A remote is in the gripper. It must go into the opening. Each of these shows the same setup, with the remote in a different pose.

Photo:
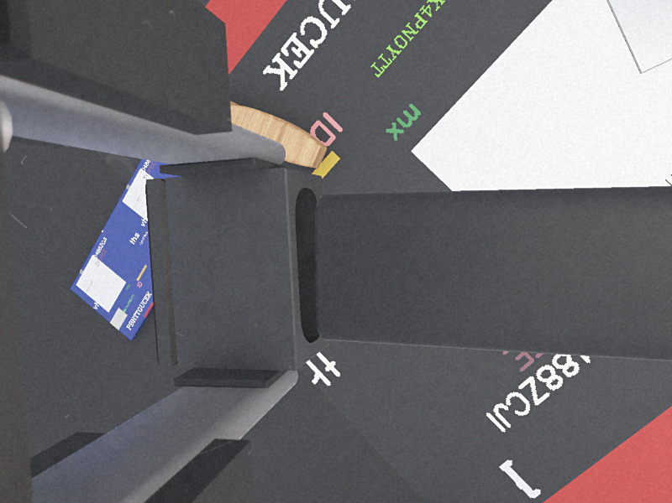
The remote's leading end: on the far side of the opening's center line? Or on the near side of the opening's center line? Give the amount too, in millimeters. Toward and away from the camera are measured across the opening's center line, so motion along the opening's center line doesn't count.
4 mm to the near side
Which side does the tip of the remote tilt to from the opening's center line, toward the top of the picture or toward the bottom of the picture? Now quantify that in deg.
3 deg up
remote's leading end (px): (324, 266)

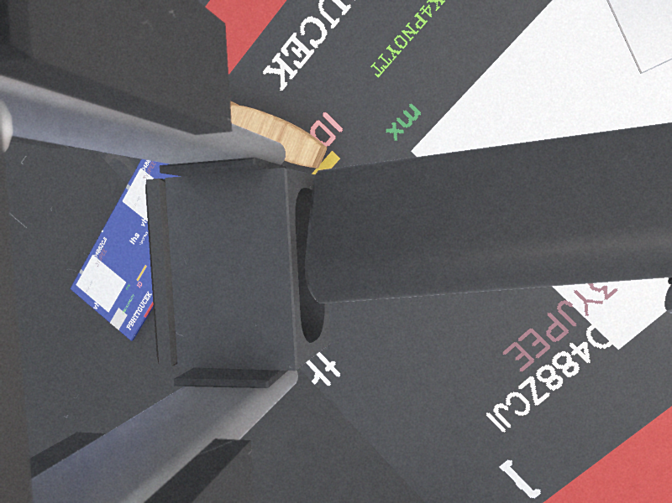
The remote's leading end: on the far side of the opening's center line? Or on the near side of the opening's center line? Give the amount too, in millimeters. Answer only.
4 mm to the near side
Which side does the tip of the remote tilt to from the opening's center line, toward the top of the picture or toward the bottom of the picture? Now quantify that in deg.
3 deg down
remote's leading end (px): (316, 234)

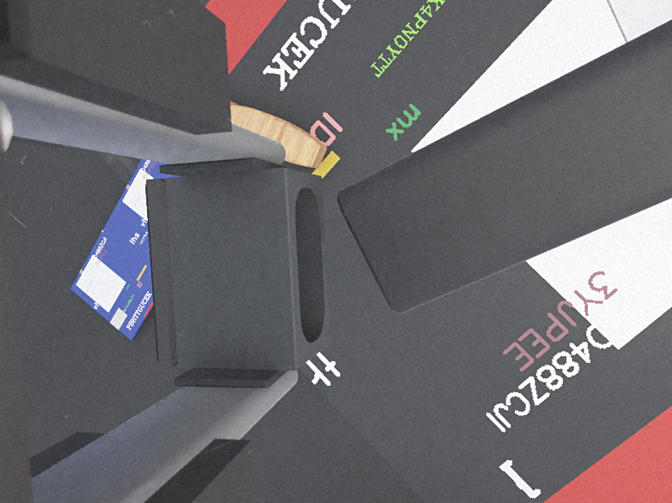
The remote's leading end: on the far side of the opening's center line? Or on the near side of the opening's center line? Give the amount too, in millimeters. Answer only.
5 mm to the far side
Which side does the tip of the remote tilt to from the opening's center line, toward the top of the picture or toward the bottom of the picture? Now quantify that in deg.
23 deg down
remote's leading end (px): (368, 252)

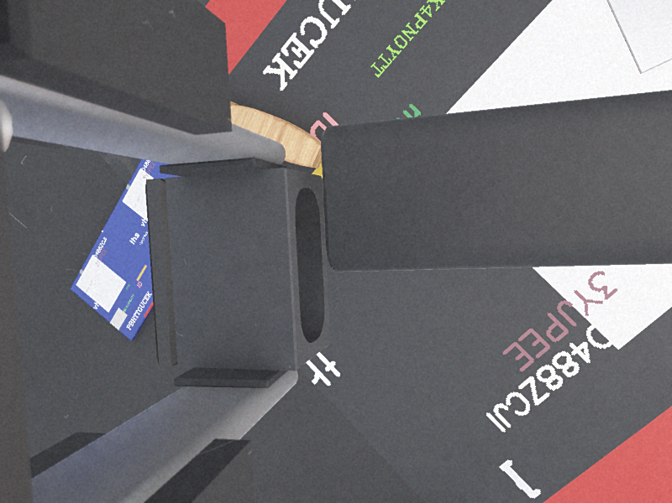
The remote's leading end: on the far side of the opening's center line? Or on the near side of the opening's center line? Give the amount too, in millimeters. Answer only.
2 mm to the near side
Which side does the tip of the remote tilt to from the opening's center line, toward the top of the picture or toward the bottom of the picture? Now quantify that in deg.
0 deg
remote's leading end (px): (331, 199)

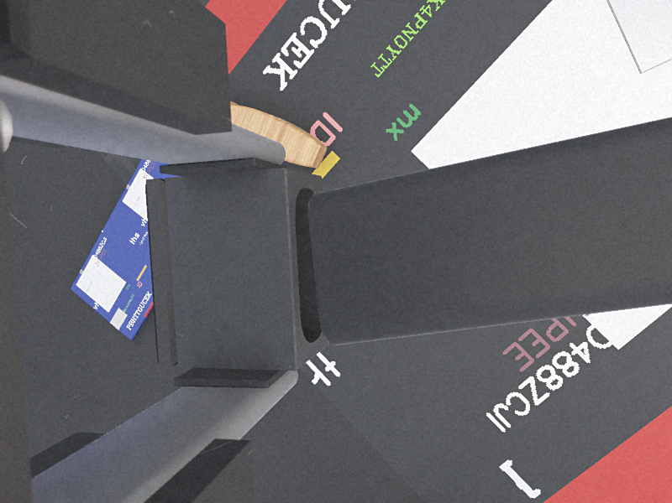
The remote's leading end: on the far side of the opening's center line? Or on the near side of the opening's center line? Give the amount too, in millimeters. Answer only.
9 mm to the near side
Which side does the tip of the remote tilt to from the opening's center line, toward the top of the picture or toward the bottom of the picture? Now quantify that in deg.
8 deg down
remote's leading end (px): (323, 269)
